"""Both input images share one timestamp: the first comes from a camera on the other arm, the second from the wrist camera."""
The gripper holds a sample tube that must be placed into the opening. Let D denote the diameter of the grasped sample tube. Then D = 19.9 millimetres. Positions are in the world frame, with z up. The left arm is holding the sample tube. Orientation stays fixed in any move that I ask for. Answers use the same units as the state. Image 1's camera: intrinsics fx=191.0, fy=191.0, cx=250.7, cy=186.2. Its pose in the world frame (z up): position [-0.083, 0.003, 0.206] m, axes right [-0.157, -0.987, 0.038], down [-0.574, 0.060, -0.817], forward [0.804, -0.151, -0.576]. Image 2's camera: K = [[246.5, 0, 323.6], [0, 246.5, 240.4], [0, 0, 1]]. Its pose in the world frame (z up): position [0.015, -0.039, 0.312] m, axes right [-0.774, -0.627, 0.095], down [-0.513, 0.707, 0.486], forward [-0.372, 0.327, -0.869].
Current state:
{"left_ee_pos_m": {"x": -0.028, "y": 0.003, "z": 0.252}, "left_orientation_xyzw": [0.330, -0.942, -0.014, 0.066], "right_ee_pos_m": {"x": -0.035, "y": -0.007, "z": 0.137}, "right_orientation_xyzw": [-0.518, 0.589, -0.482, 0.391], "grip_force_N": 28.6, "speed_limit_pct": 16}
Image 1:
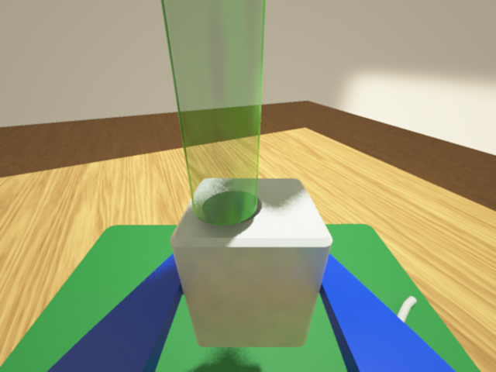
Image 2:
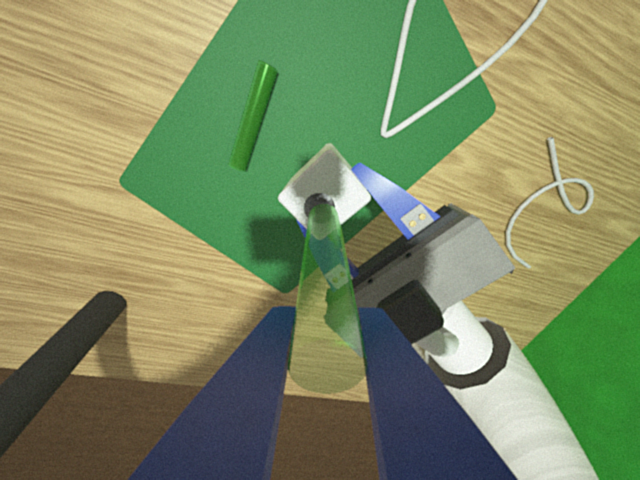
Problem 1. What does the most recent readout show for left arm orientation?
[0.330, -0.942, -0.014, 0.066]
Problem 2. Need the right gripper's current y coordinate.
-0.007 m
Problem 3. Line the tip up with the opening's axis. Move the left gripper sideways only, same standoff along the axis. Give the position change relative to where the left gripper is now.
{"x": 0.006, "y": -0.002, "z": -0.001}
